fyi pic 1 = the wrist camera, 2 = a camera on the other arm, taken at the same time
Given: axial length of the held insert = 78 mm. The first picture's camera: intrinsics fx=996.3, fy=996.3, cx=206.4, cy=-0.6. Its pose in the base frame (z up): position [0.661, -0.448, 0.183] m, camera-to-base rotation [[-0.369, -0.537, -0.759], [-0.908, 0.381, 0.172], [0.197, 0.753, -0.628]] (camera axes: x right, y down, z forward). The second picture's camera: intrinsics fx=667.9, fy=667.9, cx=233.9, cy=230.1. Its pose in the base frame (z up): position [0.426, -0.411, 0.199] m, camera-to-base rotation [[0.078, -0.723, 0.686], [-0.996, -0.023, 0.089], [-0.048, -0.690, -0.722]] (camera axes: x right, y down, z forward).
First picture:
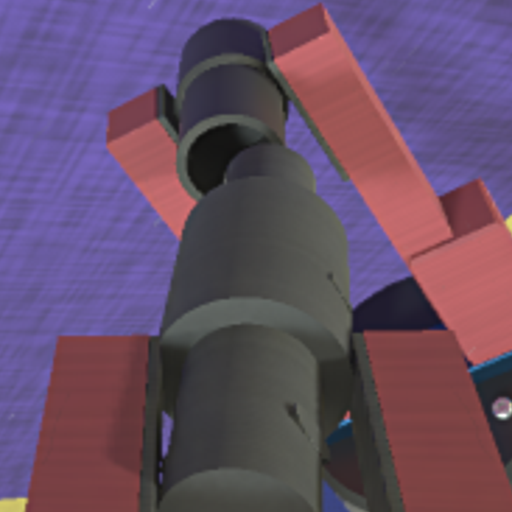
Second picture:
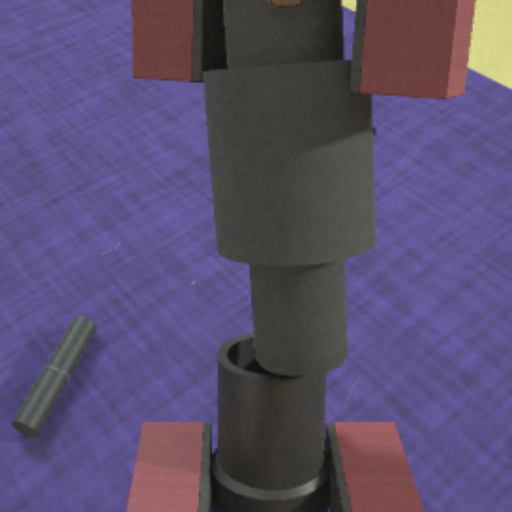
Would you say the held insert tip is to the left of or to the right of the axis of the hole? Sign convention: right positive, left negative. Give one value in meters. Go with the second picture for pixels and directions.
0.0056
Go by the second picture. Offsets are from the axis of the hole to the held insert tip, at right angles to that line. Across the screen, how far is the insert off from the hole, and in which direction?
5.6 mm to the right
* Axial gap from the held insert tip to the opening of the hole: 0.0021 m
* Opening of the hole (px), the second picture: (271, 354)
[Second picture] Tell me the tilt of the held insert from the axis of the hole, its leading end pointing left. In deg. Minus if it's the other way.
-4
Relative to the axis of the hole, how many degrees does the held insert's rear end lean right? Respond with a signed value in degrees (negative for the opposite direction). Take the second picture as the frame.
-4
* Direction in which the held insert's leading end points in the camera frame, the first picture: [0.11, -0.36, 0.93]
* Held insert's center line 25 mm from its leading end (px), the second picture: (294, 226)
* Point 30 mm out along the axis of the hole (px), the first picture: (231, 259)
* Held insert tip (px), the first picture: (270, 181)
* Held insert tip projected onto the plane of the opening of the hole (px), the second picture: (301, 367)
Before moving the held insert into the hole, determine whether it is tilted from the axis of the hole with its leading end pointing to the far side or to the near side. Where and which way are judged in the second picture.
Near side
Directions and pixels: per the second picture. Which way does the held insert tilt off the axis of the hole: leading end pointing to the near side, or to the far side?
Near side
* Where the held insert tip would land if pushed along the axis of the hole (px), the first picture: (269, 175)
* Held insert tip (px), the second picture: (301, 357)
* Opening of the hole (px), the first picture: (231, 164)
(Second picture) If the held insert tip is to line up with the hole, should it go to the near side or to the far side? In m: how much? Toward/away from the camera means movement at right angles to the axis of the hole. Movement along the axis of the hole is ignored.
Far side, 0.0052 m
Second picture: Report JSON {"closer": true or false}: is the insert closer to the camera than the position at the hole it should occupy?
{"closer": true}
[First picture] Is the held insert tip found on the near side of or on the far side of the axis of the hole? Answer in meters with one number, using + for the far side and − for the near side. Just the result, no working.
0.0026
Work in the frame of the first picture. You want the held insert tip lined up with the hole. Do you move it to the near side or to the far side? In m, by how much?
Near side, 0.0026 m
